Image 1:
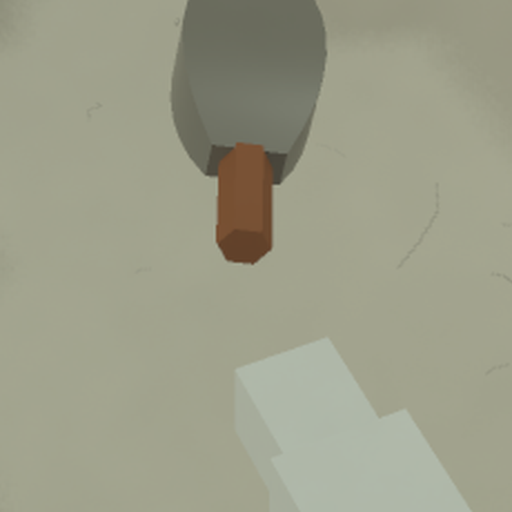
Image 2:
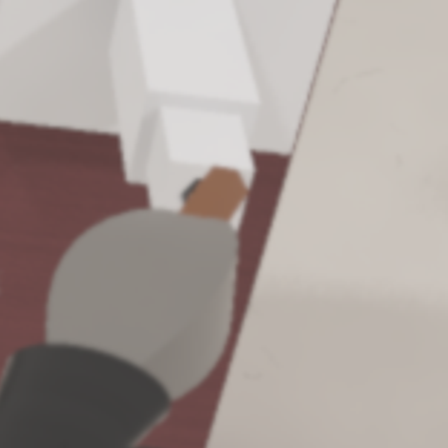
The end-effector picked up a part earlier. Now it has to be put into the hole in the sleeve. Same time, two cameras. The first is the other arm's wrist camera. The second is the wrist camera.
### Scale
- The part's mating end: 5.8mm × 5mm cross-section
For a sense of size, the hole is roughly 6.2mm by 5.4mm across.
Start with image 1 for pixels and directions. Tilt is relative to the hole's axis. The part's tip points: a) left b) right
a

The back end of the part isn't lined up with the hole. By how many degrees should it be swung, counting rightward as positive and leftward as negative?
-23.2°

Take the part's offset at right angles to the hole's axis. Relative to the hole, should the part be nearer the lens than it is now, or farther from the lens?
Farther

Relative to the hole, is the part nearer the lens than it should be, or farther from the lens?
Nearer

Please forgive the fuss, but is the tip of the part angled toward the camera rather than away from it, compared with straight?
Yes

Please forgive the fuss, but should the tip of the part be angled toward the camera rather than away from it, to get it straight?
No
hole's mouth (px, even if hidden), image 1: [281, 383]
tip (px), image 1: [244, 247]
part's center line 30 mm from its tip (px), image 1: [248, 51]
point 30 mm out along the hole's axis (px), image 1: [168, 191]
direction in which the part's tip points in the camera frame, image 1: [0.05, 0.65, -0.76]
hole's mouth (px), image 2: [203, 198]
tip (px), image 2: [224, 186]
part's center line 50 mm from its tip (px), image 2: [60, 425]
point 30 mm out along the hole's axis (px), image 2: [234, 352]
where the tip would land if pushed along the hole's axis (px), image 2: [213, 134]
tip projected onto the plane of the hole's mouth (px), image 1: [290, 322]

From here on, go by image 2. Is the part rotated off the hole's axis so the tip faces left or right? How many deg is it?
right, 22.1°

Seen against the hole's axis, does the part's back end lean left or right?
left
